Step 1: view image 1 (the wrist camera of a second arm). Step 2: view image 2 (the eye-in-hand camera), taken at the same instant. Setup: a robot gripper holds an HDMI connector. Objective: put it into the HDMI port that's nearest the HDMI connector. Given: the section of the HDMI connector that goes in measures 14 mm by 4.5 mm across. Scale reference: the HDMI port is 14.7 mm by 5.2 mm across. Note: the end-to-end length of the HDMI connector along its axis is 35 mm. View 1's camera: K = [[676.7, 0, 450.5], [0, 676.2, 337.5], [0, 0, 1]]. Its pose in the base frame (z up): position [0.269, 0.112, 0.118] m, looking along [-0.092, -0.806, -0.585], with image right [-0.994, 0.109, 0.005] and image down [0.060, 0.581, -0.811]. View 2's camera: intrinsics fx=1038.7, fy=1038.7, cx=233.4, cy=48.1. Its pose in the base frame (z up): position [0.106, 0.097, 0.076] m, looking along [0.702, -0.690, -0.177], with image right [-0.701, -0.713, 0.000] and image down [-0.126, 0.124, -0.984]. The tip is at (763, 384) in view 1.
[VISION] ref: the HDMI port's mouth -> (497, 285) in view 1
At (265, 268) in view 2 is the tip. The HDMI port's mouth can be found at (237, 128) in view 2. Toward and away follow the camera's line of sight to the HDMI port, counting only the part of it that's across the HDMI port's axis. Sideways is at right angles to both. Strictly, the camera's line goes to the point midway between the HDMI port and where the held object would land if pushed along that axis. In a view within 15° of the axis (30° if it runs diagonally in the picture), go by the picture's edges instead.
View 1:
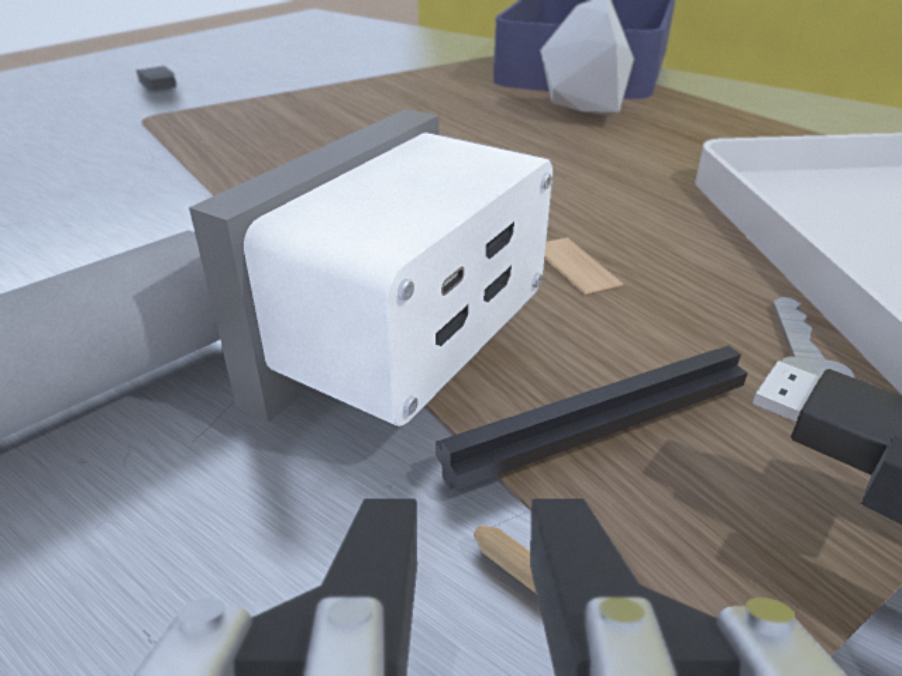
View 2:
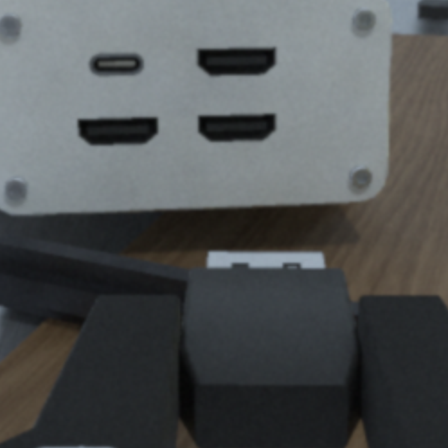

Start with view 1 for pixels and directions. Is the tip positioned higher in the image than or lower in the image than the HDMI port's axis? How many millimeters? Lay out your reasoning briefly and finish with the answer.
Tip at (763, 384), HDMI port at (497, 285)
Gap along the axis ≈ 66.7 mm
Pushed straight in, it lands at (489, 295)
Its miss has a component of 11.5 px down in the image
Scale that way ≈ 3.91 px/mm
Offset = 11.5 / 3.91 = 2.9 mm
Answer: lower, 2.9 mm
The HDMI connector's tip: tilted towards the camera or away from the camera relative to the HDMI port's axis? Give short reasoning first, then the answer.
Tip at (763, 384)
20 mm back along its center line: (866, 426)
If it were straight, that would be at (868, 418)
The difference has a component of 1.3 px towards the camera
At about 0.69 px/mm, that's 1.3 / 0.69 = 1.9 mm
Its back end leans asin(1.9 / 20) = 5° that way, so its tip points away from the camera
Answer: away
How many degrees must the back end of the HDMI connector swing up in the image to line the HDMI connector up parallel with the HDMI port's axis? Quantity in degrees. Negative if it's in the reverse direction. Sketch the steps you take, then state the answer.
Tip at (763, 384)
20 mm back along its center line: (866, 426)
If it were straight, that would be at (868, 418)
The difference has a component of 7.9 px down in the image
At about 5.05 px/mm, that's 7.9 / 5.05 = 1.6 mm
Its back end leans asin(1.6 / 20) = 5° that way, so its tip points up in the image
Answer: 5
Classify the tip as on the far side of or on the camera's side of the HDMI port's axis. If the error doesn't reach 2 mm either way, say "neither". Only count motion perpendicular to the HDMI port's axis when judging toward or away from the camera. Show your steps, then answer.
View 1: tip at (763, 384), HDMI port at (497, 285)
View 2: tip at (265, 268), HDMI port at (237, 128)
Let g be the gap along the axis, d the offset away from view 1's camera, and s the offset downward in view 1
s ≈ 2.9 mm
In view 1 it looks 60.2 mm out along the axis: 0.92 g + 0.39 d = 60.2
In view 2 it looks 17.3 mm out along the axis: 0.27 g + 0.82 d + 0.5 s = 17.3
Solving: g = 66.5 mm, d = -2.6 mm
Answer: camera's side
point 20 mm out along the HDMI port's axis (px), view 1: (569, 308)
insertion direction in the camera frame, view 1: [-0.85, -0.31, 0.43]
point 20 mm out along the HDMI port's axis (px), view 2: (250, 157)
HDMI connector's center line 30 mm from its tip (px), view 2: (270, 392)
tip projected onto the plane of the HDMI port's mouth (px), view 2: (214, 132)
